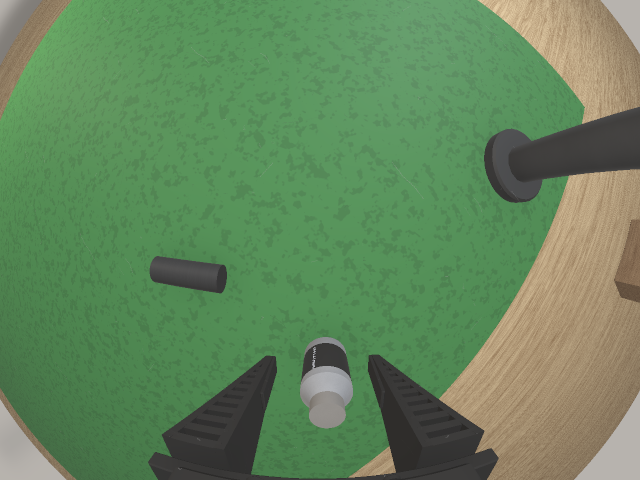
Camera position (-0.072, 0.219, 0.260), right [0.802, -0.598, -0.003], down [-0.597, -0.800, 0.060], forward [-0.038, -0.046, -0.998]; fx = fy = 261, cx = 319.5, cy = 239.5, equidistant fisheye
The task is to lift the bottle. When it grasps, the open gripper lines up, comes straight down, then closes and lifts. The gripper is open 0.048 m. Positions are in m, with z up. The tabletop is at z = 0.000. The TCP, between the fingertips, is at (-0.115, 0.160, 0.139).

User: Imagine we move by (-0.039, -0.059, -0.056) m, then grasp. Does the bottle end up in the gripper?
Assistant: Yes
